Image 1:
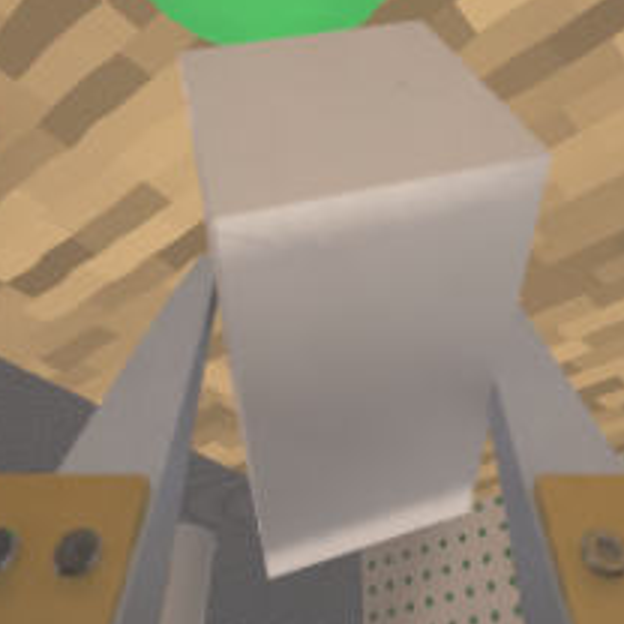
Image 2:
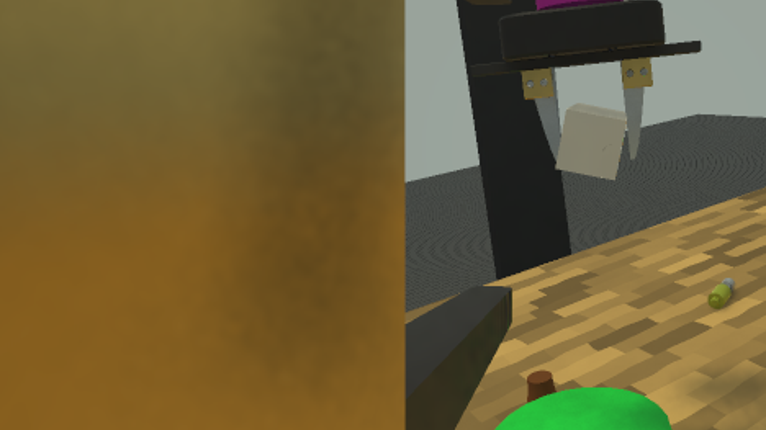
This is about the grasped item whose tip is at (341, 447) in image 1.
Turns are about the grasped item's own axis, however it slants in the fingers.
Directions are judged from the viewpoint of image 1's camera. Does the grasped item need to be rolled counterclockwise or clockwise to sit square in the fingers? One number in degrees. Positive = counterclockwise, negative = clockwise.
-17
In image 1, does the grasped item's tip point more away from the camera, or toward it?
away
